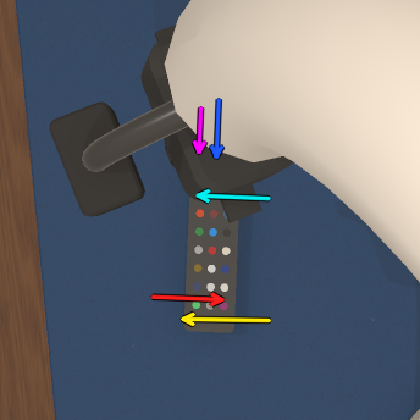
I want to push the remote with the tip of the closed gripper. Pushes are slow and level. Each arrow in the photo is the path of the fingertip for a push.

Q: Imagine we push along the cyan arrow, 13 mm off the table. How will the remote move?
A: It slides, and turns counterclockwise by about 25° (seen from above).
